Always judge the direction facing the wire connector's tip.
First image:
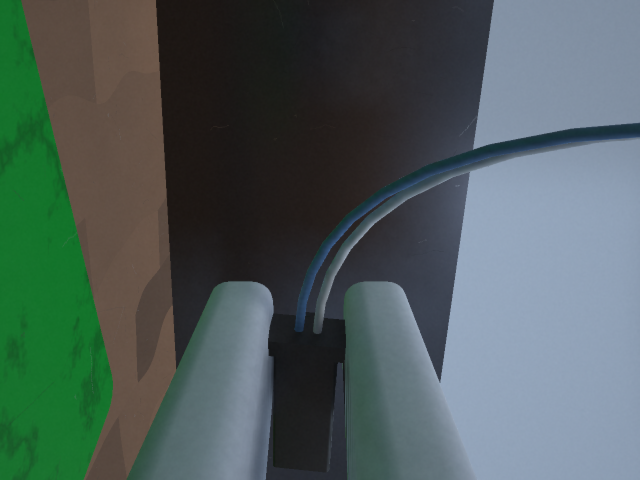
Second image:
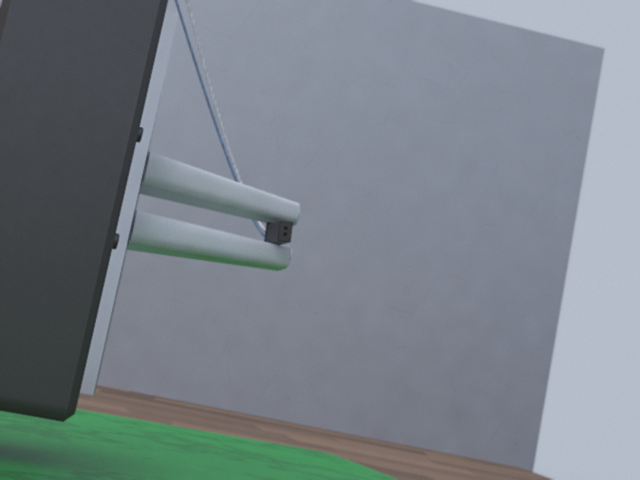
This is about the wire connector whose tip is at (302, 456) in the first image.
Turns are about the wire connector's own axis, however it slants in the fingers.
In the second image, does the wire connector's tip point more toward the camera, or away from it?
toward

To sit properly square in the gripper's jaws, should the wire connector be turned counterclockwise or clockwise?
clockwise
